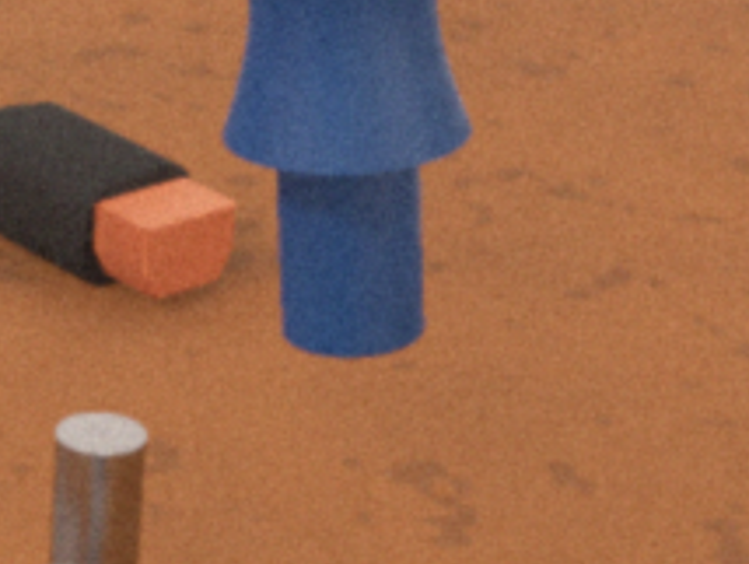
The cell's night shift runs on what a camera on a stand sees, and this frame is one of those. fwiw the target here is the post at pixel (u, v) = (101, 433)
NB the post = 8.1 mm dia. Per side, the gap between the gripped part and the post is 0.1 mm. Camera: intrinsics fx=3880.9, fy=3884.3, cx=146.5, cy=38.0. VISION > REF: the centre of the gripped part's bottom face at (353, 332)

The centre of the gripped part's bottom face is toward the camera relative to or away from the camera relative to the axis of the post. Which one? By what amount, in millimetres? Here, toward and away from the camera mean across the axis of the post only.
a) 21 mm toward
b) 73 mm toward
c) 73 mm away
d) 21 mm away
d
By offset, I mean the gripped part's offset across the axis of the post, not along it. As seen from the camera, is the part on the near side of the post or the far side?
far
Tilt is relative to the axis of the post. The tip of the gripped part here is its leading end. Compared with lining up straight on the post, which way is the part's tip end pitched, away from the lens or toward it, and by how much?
Toward the lens, 3°
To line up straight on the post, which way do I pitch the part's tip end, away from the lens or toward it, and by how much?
Away from the lens, 3°
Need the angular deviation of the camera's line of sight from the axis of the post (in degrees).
63 deg
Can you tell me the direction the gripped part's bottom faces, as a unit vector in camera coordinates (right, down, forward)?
[0.05, 0.95, 0.31]
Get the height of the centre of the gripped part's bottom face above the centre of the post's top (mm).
2 mm
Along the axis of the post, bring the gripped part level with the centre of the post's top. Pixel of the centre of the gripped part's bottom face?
(351, 349)
